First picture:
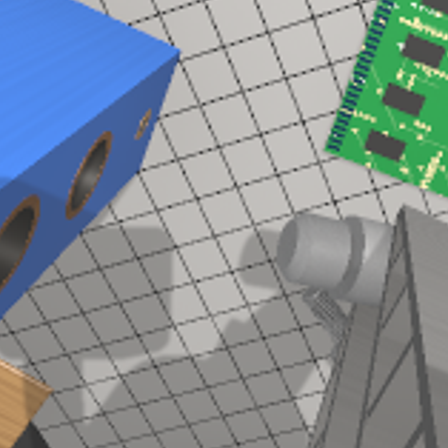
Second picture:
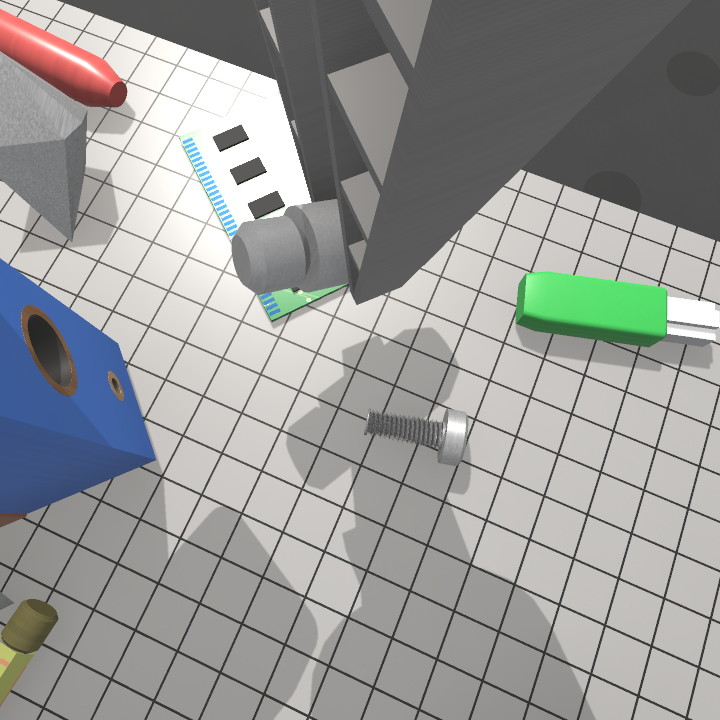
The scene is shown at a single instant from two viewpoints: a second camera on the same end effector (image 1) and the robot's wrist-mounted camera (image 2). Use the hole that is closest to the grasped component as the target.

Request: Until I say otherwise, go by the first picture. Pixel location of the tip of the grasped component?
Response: (286, 244)
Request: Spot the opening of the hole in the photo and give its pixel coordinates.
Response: (89, 175)
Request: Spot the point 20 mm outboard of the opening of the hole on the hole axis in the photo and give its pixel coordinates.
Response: (180, 213)
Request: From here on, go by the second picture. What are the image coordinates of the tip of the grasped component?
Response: (241, 260)
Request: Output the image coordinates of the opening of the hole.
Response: (50, 350)
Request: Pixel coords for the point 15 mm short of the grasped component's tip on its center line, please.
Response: (303, 249)
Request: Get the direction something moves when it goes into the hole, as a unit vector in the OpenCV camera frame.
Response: [-0.92, 0.38, -0.11]
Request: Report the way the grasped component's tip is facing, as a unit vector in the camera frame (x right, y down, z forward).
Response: [-0.85, 0.25, -0.46]
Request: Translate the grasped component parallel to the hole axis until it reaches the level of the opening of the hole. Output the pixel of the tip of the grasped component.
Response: (45, 336)
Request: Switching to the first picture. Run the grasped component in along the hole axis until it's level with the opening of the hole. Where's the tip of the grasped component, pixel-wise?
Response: (93, 162)
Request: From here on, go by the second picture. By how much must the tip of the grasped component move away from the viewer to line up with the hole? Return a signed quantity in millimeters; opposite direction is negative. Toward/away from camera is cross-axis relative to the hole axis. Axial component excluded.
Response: -1.2
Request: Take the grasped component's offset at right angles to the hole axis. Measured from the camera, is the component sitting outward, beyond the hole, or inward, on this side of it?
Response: Outward
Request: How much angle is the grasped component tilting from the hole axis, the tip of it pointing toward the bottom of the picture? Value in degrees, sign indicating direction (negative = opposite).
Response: -9.5
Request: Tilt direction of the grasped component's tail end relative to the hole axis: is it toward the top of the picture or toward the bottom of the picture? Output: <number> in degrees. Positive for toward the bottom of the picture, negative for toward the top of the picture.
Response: 9.5
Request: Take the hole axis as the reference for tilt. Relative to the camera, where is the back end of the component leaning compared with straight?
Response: Away from the camera
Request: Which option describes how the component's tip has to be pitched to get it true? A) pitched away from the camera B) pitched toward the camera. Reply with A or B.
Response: A
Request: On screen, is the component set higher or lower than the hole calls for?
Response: higher
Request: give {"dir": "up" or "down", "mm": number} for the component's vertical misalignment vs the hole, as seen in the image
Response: {"dir": "up", "mm": 3.1}
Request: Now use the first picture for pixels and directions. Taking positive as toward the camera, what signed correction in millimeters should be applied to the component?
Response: -1.9 mm
